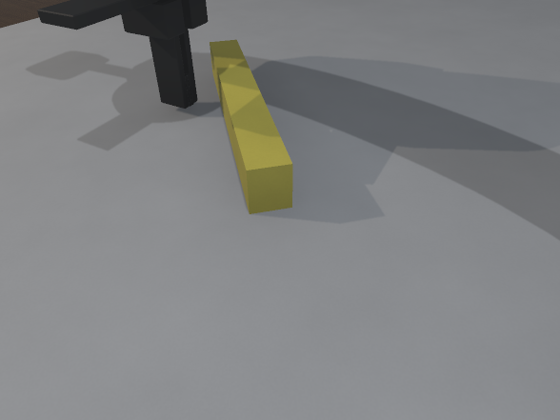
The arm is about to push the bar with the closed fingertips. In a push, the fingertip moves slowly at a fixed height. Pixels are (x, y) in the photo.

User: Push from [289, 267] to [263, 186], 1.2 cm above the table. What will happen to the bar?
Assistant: It slides along with almost no turn.
